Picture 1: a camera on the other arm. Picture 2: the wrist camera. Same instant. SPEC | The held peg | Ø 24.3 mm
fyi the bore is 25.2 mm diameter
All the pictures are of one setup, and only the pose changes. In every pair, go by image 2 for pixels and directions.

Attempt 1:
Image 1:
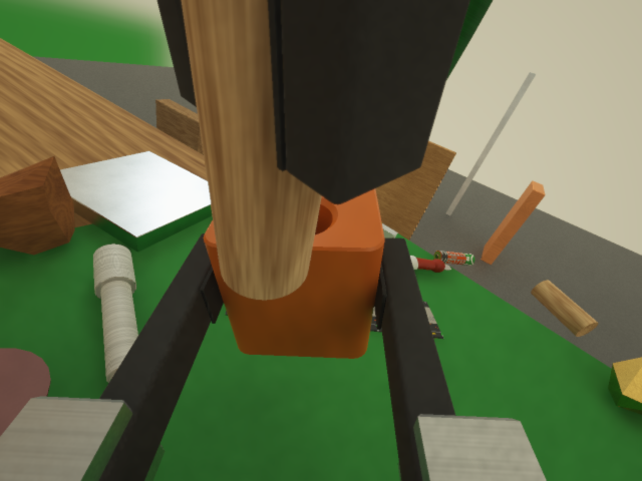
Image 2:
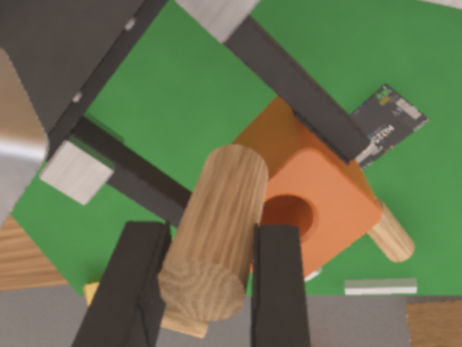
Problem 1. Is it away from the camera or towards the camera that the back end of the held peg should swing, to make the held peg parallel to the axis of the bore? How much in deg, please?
1 deg towards
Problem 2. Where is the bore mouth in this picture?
(284, 222)
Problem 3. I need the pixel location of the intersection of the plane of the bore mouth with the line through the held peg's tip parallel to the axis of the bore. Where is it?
(235, 166)
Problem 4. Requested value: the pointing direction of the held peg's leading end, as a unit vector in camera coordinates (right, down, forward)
[0.14, -0.62, 0.77]

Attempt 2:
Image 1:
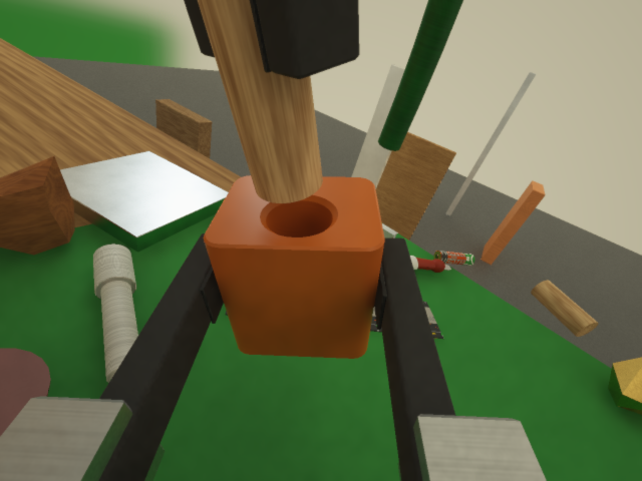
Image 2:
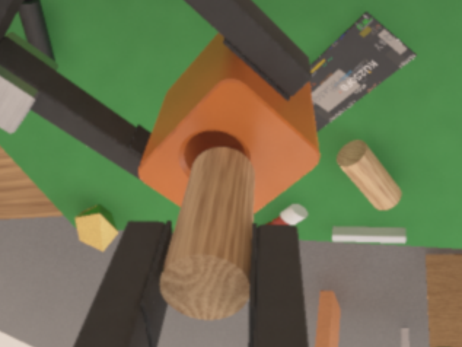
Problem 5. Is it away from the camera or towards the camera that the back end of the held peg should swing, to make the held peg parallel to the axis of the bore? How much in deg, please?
7 deg away
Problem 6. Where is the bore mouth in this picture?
(214, 160)
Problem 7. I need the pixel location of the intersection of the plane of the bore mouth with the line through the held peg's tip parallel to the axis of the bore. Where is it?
(225, 159)
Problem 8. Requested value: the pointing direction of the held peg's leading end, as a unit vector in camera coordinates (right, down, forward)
[0.04, -0.59, 0.81]

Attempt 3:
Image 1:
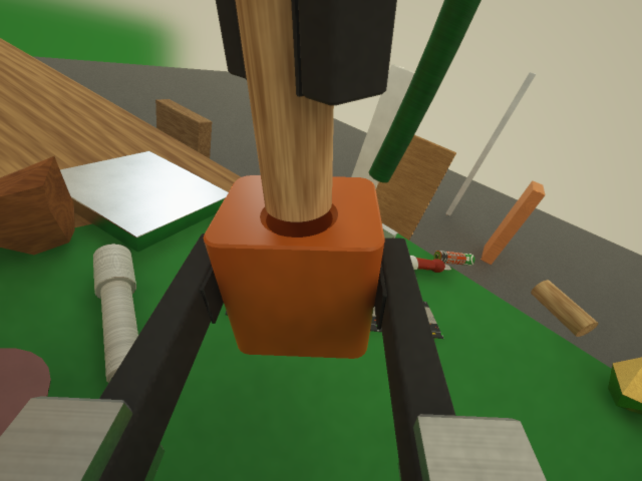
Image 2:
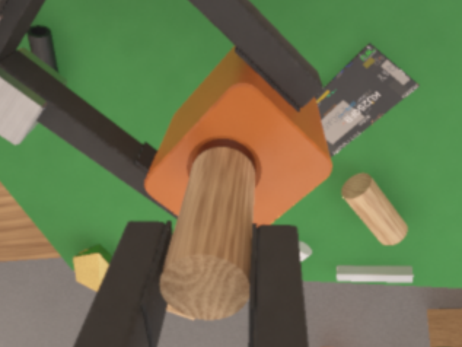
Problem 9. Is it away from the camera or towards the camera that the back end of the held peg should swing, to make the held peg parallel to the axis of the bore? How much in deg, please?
0 deg
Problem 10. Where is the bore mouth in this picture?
(224, 170)
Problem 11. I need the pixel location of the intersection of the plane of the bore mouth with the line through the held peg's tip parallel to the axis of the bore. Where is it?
(224, 170)
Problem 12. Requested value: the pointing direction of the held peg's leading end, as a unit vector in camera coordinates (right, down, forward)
[0.04, -0.59, 0.81]
